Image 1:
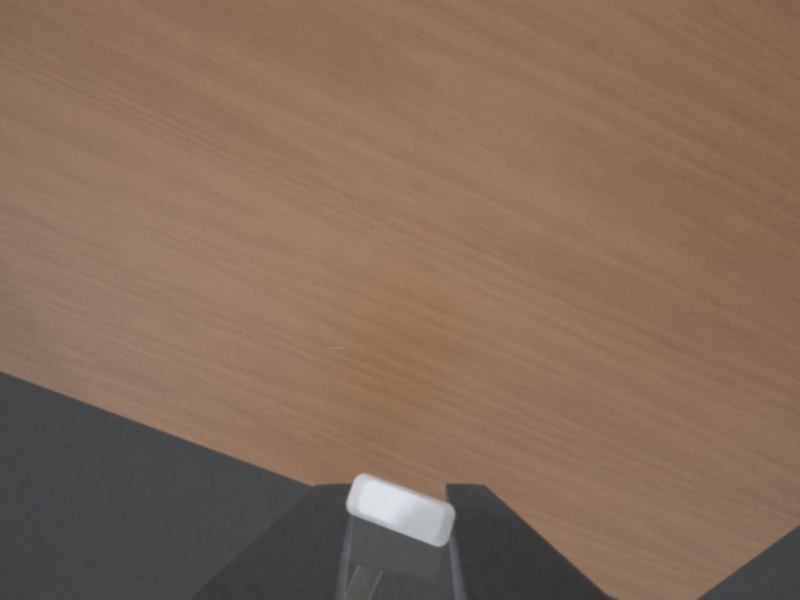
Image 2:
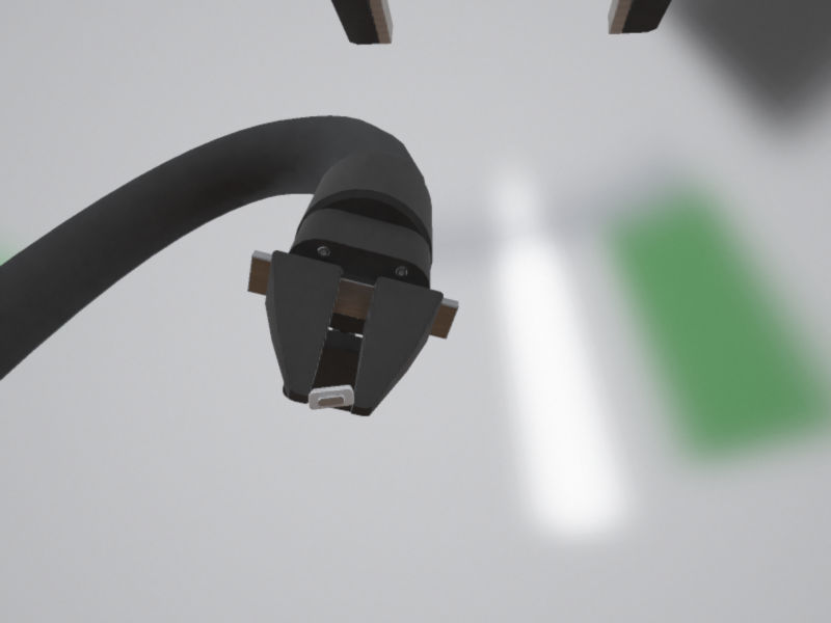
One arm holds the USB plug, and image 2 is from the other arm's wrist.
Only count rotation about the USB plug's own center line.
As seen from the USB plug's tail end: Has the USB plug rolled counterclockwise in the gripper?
no
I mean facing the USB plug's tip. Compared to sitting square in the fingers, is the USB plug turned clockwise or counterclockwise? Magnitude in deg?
counterclockwise, 19 deg
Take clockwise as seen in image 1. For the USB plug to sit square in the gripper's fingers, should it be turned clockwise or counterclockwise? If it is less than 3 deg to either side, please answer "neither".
counterclockwise
